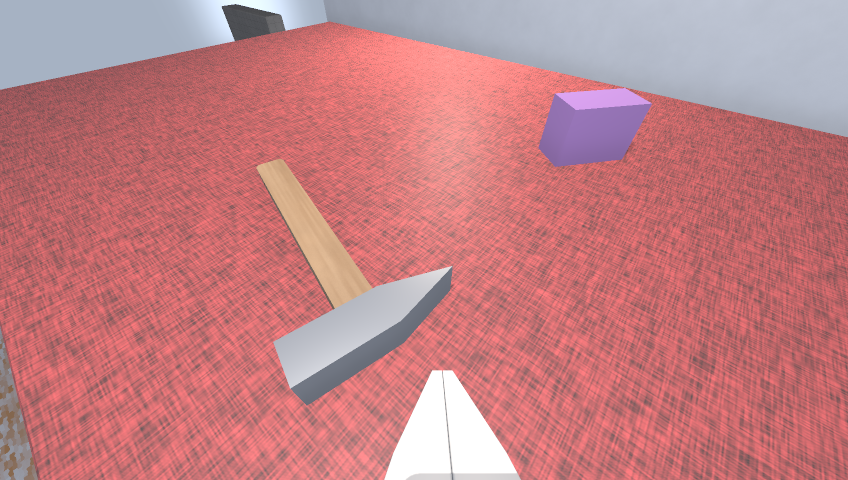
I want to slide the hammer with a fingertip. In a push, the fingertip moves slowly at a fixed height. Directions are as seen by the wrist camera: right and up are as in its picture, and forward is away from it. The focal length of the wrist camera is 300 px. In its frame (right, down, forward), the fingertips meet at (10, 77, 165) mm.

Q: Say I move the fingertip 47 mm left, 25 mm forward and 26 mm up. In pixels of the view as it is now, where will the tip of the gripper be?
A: (365, 319)

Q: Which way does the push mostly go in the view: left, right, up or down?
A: left

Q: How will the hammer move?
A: It slides along with almost no turn.

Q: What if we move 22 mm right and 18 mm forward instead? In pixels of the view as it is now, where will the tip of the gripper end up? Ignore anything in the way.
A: (476, 365)

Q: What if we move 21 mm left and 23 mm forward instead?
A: (407, 362)
